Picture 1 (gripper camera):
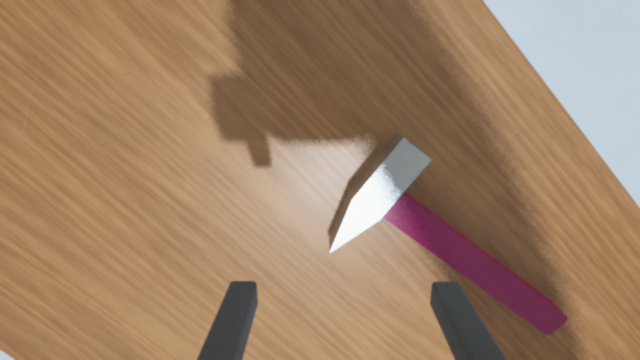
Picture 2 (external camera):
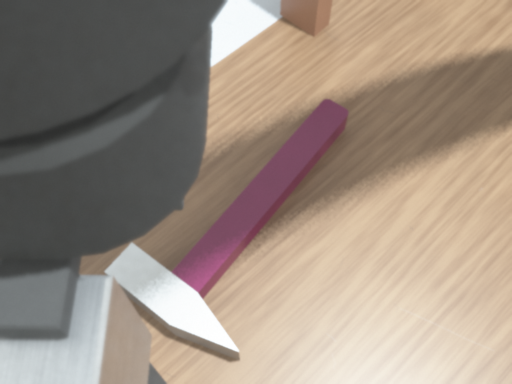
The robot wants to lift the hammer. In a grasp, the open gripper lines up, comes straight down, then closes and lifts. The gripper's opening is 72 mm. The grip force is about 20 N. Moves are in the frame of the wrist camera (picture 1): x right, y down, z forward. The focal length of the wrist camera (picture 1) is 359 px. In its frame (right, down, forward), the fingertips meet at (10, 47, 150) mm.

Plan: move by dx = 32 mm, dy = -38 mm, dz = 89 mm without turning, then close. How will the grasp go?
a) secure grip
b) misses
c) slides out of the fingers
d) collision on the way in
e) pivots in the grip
a

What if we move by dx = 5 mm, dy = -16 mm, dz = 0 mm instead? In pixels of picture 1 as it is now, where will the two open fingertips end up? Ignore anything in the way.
(270, 256) and (443, 256)

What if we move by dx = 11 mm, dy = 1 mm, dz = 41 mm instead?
(291, 271) and (427, 271)

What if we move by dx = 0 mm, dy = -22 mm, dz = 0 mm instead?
(258, 240) and (431, 240)
